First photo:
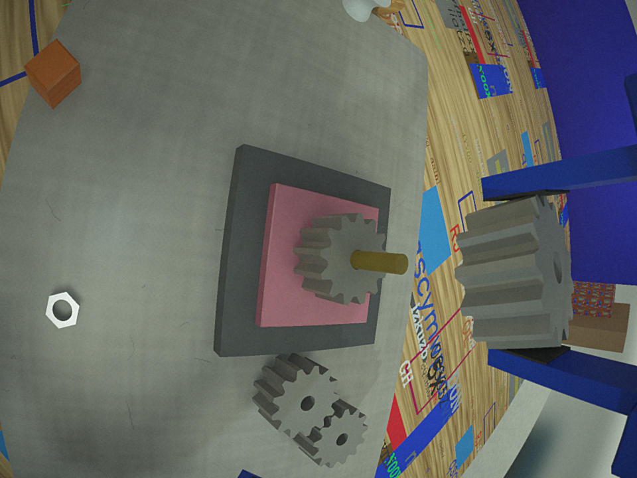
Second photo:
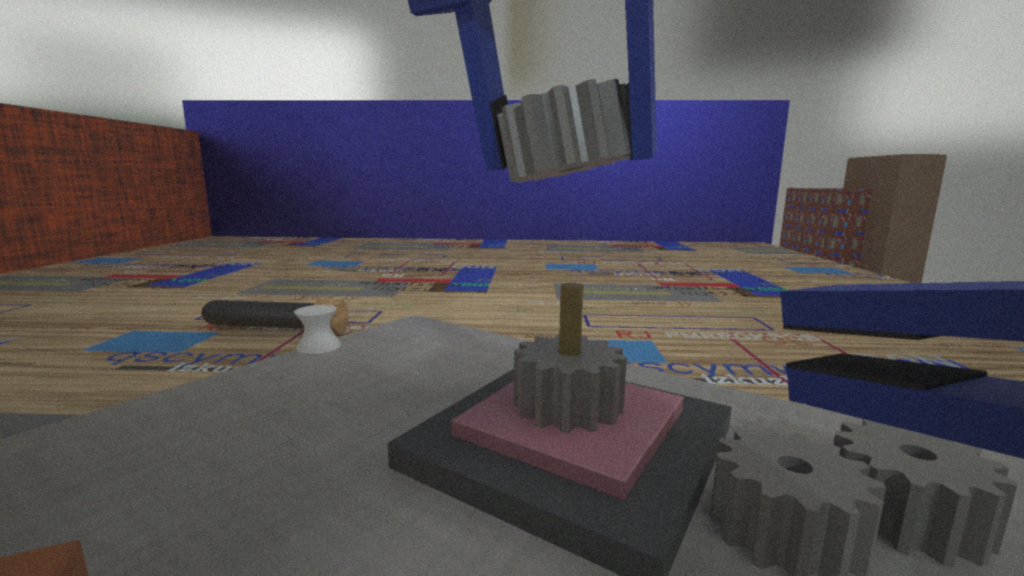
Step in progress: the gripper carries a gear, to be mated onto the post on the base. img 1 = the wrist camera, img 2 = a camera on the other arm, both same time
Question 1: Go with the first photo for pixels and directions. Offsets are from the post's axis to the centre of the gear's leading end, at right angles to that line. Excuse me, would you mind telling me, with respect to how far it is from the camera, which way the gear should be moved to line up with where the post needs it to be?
Farther from the camera
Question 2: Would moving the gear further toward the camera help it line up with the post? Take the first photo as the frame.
No
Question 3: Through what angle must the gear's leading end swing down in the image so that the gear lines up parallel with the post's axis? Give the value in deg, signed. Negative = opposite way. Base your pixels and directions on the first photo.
-12.5
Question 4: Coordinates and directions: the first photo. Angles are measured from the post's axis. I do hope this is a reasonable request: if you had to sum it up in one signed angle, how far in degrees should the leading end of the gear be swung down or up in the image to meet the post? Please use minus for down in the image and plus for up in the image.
+12.5°
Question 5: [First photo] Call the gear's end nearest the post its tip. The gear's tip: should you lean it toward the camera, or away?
toward
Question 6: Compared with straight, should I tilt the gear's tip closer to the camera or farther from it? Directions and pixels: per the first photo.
Closer to the camera.
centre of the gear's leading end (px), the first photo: x=490, y=278
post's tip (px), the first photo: x=401, y=264
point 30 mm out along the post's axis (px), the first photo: x=472, y=271
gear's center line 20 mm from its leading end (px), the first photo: x=554, y=267
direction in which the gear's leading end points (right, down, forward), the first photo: [-0.56, 0.20, 0.80]
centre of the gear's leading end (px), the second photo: x=572, y=168
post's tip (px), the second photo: x=572, y=284
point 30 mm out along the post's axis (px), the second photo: x=575, y=197
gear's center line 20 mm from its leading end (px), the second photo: x=560, y=104
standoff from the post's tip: 39.1 mm
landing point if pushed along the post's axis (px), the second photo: x=568, y=288
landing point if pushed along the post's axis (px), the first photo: x=391, y=267
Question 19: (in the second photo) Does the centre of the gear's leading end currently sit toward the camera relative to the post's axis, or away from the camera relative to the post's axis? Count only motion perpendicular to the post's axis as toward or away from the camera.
toward
